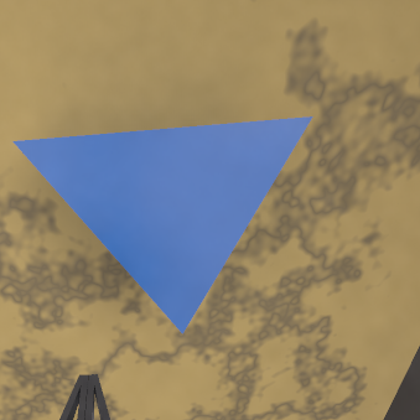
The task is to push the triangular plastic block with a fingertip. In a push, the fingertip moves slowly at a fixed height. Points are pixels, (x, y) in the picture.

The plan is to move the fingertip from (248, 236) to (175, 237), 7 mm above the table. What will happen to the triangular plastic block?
It slides, and turns clockwise by about 20° (seen from above).
